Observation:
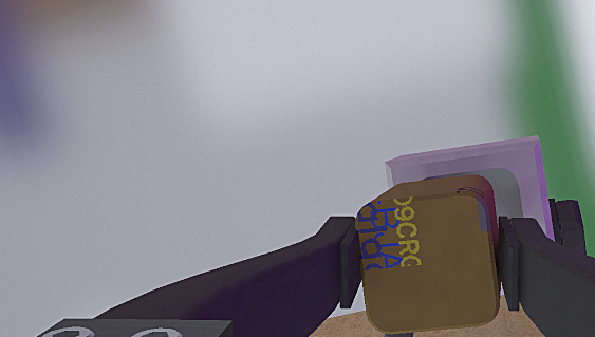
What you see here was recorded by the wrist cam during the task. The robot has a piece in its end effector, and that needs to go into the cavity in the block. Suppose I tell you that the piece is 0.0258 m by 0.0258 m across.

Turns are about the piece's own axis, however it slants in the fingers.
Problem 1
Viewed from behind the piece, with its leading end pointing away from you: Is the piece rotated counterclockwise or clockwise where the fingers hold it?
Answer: counterclockwise
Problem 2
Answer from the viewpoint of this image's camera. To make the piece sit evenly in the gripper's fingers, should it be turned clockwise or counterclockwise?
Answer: clockwise
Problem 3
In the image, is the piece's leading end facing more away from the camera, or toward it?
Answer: away
